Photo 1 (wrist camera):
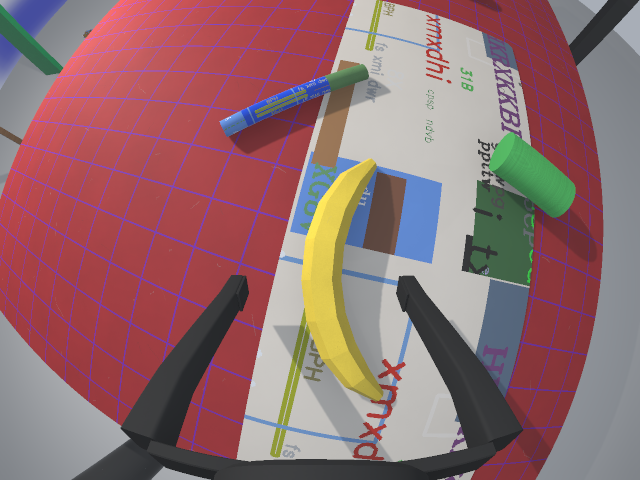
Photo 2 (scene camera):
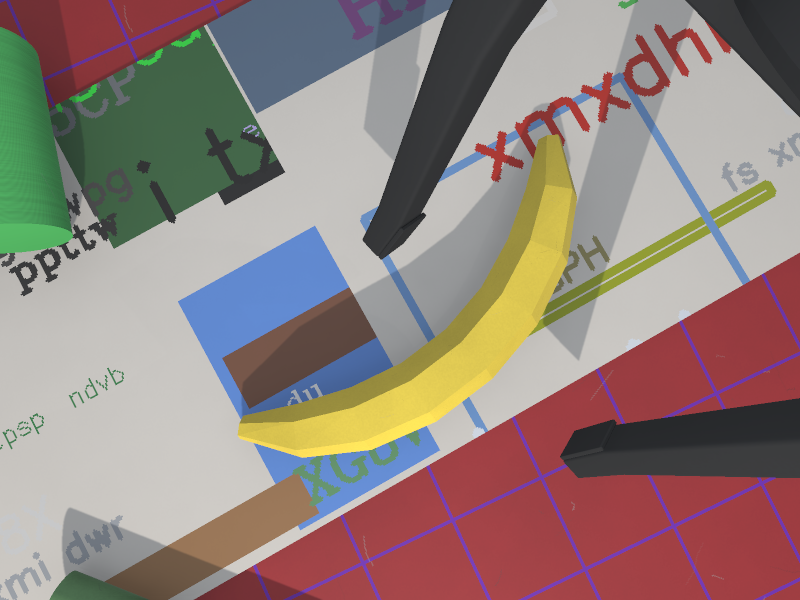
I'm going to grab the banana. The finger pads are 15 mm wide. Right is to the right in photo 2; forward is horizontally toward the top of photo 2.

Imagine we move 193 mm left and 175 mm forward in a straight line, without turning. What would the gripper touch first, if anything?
The banana
